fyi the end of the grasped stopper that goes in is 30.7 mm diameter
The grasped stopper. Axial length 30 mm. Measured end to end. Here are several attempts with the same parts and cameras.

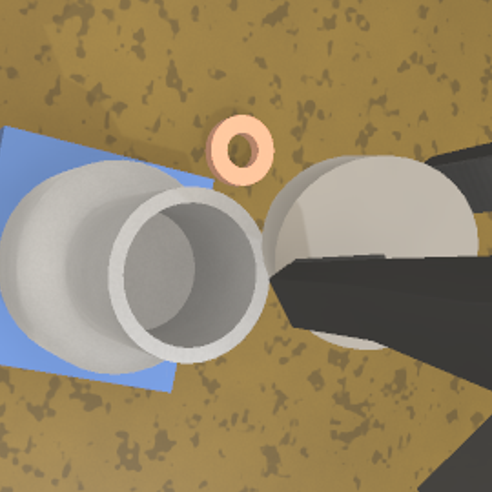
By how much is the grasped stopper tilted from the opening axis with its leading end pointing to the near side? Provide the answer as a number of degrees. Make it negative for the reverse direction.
-19

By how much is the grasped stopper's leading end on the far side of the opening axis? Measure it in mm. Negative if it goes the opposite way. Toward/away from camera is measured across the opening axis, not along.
22.6
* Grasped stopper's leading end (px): [322, 226]
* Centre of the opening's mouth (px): [191, 275]
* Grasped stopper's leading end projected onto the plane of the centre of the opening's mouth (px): [286, 227]
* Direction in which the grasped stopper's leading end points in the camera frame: [0.06, -0.23, 0.97]

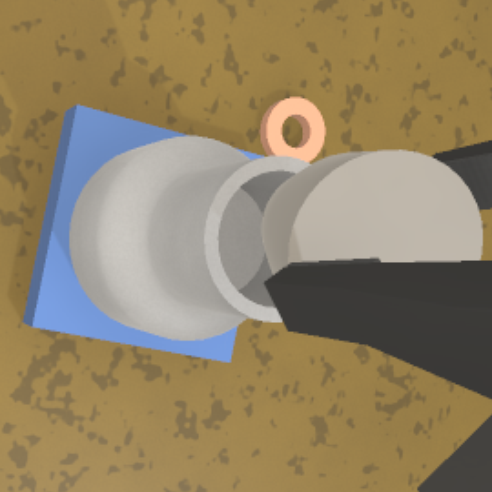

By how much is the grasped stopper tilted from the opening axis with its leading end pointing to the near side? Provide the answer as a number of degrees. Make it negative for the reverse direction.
-15

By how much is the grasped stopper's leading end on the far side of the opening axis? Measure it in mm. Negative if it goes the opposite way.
-1.6
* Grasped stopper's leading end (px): [317, 225]
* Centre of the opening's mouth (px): [279, 239]
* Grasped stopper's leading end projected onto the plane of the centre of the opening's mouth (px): [273, 226]
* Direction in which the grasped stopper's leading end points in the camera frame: [-0.03, -0.21, 0.98]

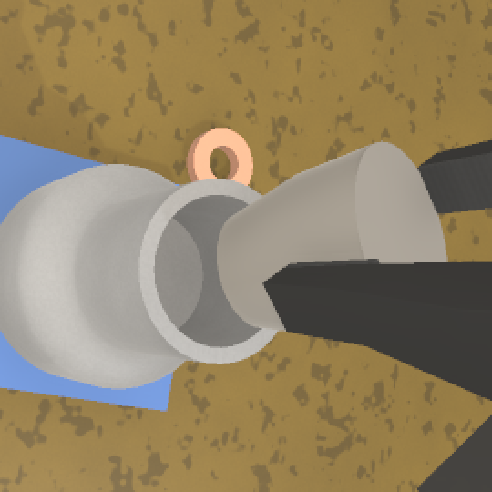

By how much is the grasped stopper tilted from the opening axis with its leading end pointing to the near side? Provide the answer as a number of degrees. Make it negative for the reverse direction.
19

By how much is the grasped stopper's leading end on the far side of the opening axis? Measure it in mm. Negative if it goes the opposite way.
3.4
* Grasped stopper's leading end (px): [253, 269]
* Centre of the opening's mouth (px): [221, 270]
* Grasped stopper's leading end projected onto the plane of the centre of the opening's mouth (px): [235, 270]
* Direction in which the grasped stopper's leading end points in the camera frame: [-0.65, 0.18, 0.74]

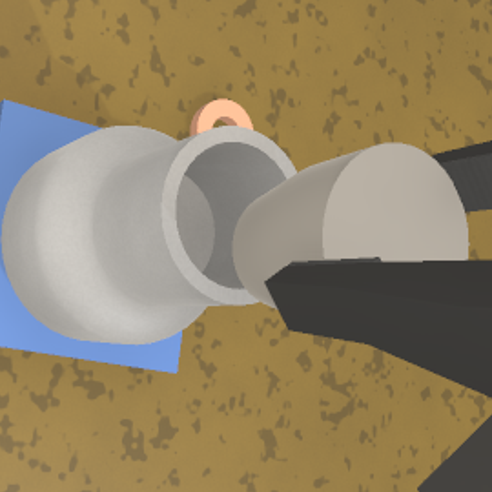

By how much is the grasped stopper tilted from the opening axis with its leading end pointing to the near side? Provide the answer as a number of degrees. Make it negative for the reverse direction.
-1

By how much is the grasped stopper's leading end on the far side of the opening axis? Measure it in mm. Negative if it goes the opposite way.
3.4
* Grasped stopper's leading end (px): [279, 249]
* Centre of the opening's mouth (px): [238, 215]
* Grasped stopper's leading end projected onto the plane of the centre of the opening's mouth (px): [257, 252]
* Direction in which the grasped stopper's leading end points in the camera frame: [-0.38, 0.01, 0.92]

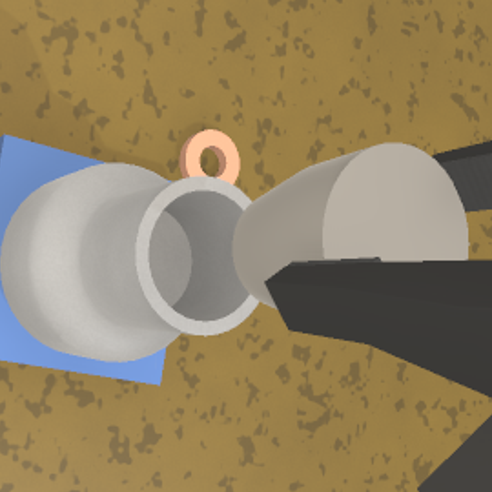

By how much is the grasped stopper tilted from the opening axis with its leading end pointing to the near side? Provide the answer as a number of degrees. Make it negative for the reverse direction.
0

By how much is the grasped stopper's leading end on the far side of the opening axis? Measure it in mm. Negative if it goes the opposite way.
0.0
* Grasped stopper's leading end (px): [279, 249]
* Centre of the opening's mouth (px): [205, 255]
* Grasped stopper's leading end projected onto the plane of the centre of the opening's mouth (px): [205, 255]
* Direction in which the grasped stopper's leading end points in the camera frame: [-0.38, 0.01, 0.92]

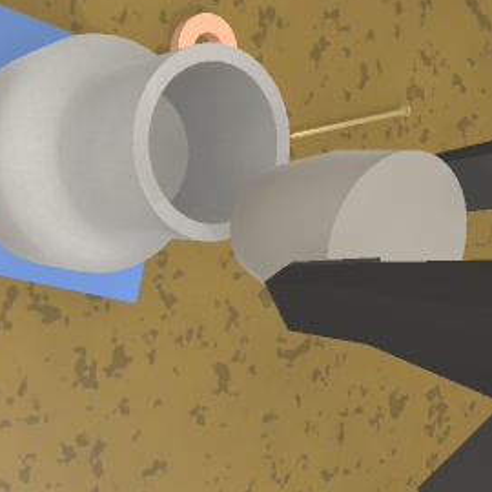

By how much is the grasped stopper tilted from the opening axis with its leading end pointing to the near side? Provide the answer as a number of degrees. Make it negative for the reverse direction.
-1

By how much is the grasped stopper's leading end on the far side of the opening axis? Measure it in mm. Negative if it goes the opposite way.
14.0
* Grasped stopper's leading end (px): [276, 222]
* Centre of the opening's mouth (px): [216, 143]
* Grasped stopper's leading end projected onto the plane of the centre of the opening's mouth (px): [270, 222]
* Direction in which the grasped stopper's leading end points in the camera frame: [-0.43, -0.22, 0.88]

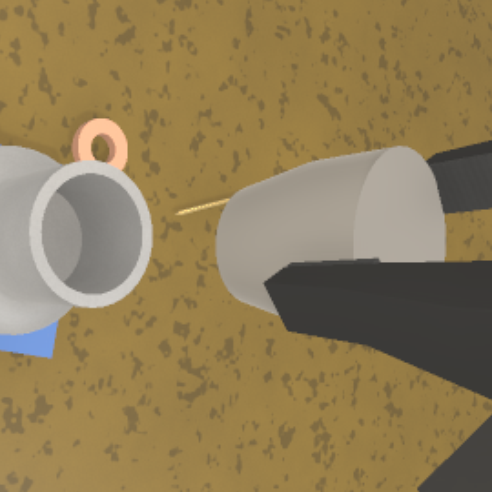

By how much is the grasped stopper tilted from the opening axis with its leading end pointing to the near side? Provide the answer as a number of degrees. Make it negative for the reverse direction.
9

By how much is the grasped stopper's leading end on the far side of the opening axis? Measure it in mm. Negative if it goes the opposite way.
3.1
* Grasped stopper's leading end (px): [252, 245]
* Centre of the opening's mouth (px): [94, 234]
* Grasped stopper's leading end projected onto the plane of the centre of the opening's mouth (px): [105, 251]
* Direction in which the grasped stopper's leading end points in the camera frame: [-0.63, -0.03, 0.77]
